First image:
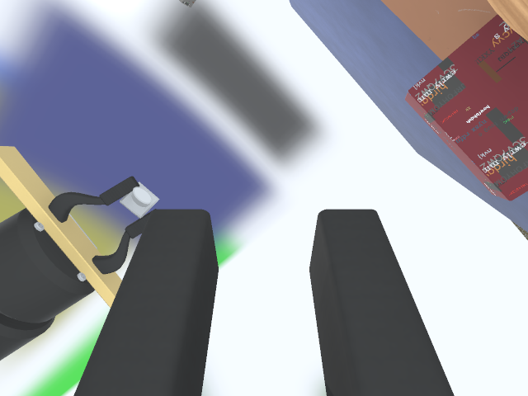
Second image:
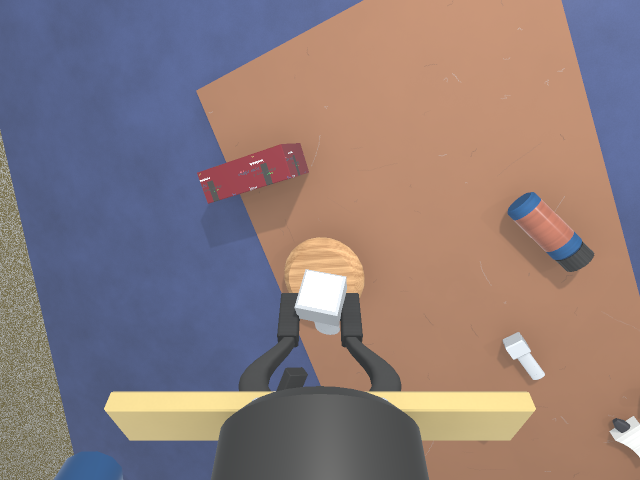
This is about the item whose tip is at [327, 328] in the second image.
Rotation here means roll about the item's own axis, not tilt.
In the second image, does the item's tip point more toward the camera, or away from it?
Away
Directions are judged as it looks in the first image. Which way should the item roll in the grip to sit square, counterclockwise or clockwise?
Clockwise
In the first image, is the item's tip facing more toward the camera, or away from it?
Toward
